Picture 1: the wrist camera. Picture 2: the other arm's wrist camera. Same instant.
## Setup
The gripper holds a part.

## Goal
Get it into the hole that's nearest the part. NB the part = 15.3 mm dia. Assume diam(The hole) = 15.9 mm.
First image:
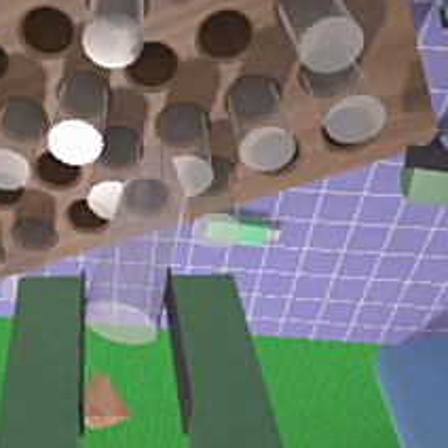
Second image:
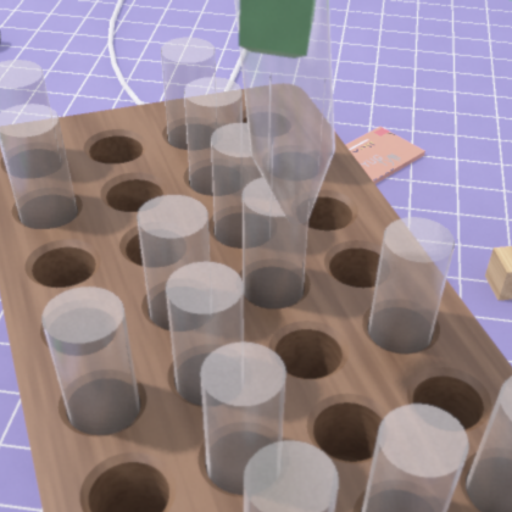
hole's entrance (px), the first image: (152, 67)
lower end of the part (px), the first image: (164, 154)
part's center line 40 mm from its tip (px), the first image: (128, 288)
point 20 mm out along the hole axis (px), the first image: (152, 101)
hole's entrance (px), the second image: (308, 349)
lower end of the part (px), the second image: (298, 219)
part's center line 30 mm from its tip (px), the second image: (286, 57)
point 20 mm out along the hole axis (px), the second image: (314, 285)
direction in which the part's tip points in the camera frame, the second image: [0.07, 0.80, 0.59]
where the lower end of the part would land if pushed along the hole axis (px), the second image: (289, 357)
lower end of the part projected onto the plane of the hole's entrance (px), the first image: (161, 78)
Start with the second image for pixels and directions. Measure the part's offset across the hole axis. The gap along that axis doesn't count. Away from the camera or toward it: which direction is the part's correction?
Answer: Away from the camera.
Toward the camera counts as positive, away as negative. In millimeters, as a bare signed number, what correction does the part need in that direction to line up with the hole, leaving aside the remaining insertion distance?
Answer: -3.0
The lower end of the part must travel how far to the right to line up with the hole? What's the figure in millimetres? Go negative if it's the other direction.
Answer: +4.2
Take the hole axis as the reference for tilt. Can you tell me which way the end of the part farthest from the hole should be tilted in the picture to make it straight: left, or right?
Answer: Right
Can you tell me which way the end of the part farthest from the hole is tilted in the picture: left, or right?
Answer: Left
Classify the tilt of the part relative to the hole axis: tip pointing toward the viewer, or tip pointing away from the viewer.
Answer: toward
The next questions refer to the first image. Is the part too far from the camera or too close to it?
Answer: Too far from the camera, by 4.3 mm.
